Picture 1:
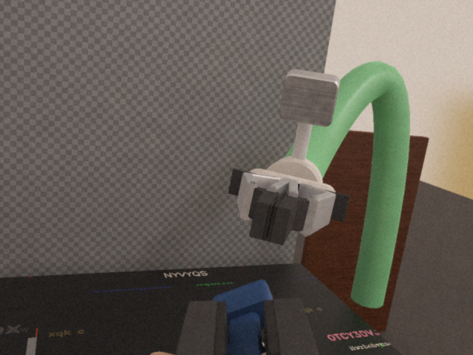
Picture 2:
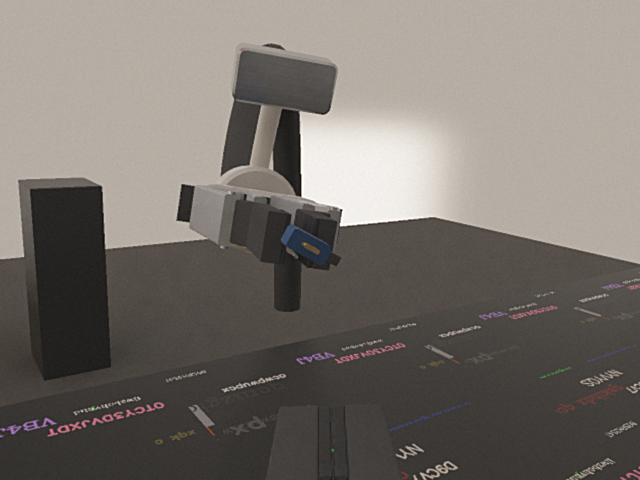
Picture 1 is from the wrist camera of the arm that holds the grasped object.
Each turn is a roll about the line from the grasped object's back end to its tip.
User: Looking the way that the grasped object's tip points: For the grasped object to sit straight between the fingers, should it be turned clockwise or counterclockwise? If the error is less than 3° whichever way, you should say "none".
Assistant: Clockwise
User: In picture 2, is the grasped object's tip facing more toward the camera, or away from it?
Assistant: Toward
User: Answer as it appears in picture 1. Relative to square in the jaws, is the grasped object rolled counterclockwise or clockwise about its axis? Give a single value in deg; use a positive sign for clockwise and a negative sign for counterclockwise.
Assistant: -20
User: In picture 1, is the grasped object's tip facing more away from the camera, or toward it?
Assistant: Away
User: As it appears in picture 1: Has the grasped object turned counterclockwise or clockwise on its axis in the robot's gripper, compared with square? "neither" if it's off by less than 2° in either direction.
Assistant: Counterclockwise
